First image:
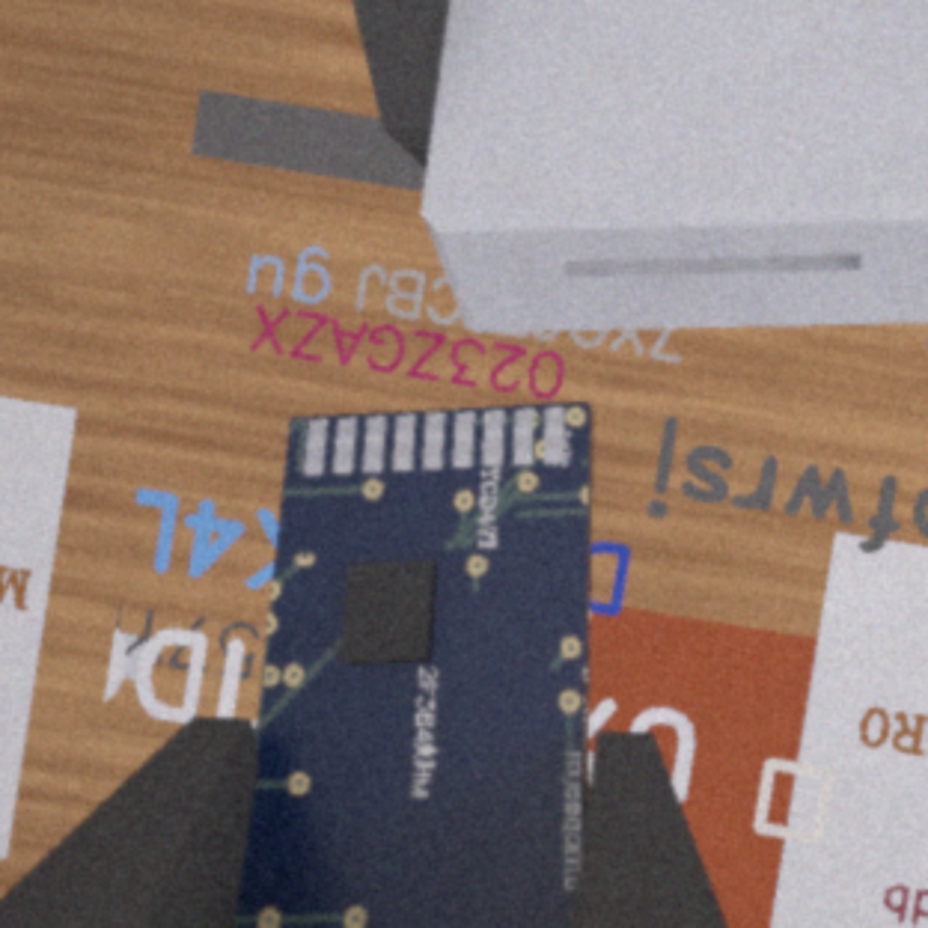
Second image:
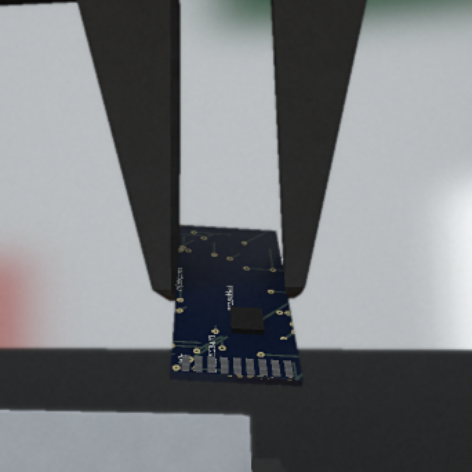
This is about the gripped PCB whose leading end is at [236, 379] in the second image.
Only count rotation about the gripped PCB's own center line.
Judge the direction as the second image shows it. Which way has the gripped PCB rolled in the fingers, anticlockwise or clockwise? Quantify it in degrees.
clockwise, 8°
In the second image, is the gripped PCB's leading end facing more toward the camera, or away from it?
toward
